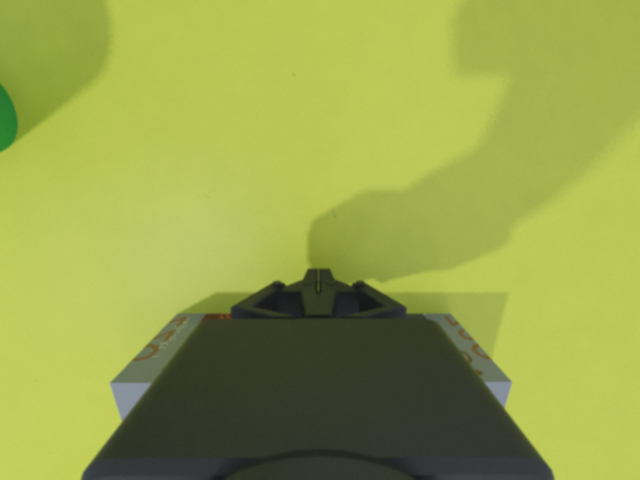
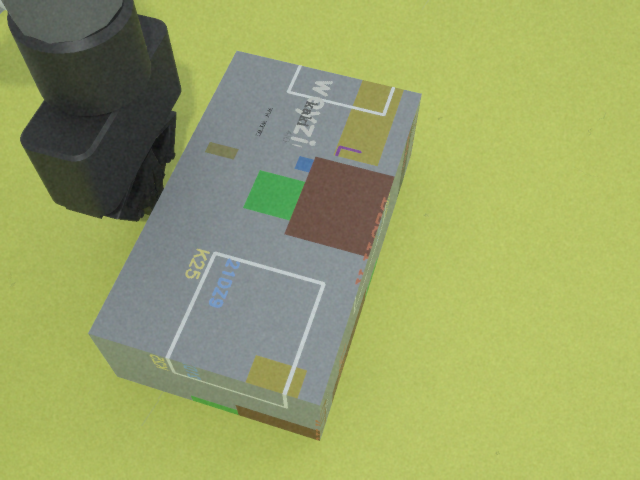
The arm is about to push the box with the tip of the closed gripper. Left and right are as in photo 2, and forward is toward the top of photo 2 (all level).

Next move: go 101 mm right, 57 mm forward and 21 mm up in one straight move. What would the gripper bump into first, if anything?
The box
